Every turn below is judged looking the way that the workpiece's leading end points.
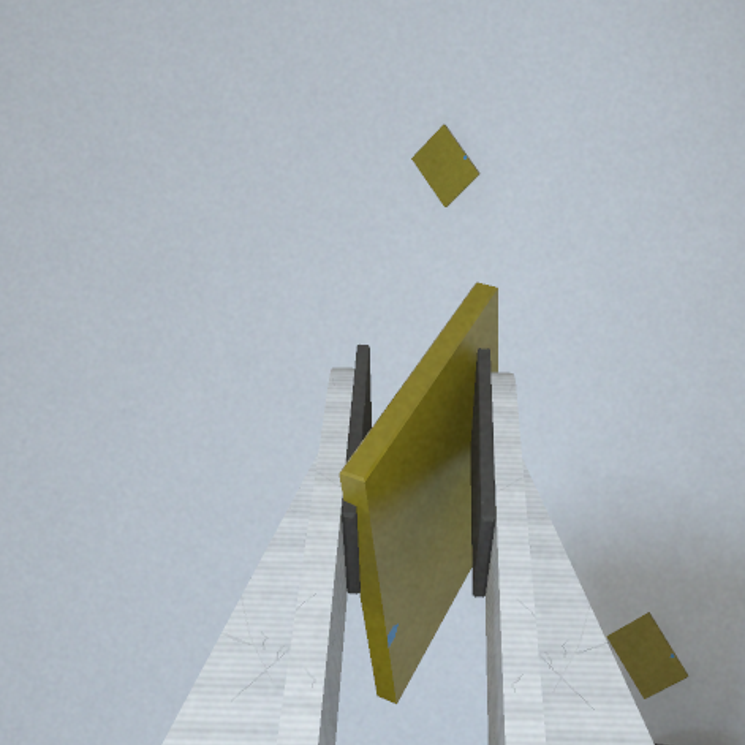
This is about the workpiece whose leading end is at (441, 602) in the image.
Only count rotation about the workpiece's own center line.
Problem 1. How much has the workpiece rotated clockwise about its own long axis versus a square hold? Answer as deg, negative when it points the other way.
25
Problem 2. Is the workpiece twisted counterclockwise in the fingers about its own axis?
No
